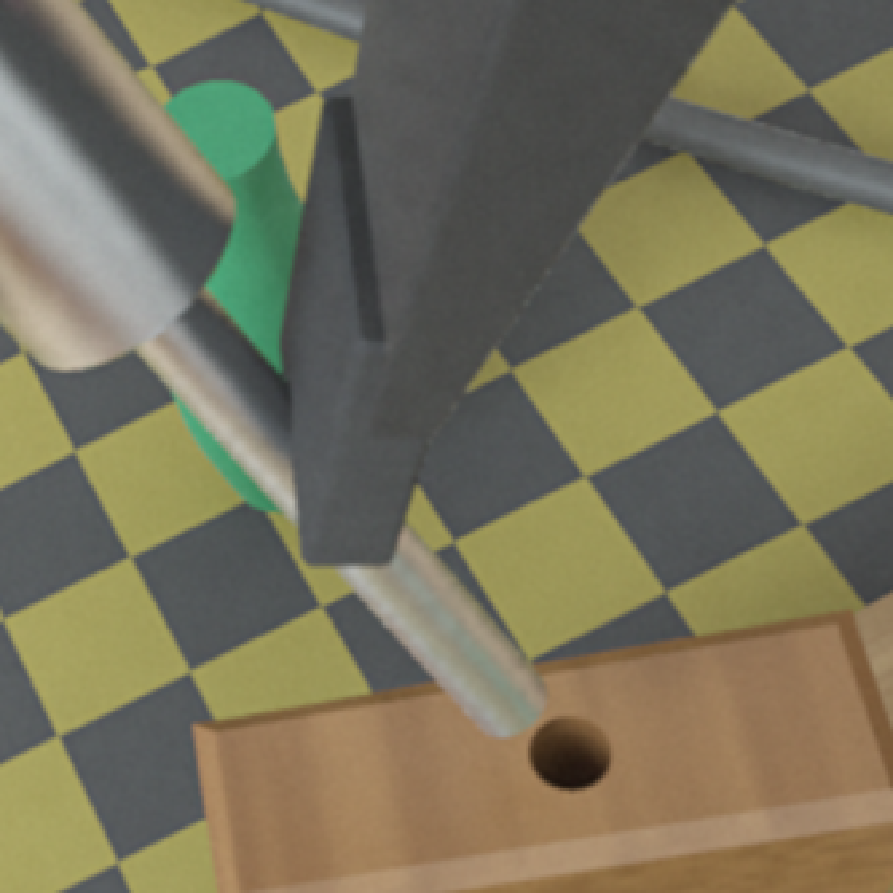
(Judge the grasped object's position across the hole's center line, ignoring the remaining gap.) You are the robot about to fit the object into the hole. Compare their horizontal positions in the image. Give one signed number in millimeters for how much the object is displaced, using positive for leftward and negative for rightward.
+4 mm

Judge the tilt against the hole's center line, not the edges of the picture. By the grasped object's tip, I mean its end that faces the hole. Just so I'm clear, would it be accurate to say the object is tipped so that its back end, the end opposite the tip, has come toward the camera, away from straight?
No

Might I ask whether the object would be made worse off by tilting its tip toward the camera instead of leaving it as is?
Yes

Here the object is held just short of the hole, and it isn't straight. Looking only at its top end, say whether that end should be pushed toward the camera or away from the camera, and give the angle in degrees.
Toward the camera, 13.7°

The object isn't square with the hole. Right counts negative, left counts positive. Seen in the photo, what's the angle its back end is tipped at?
26.1°

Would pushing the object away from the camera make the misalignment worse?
Yes

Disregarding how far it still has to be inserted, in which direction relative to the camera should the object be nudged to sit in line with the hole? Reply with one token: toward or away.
toward
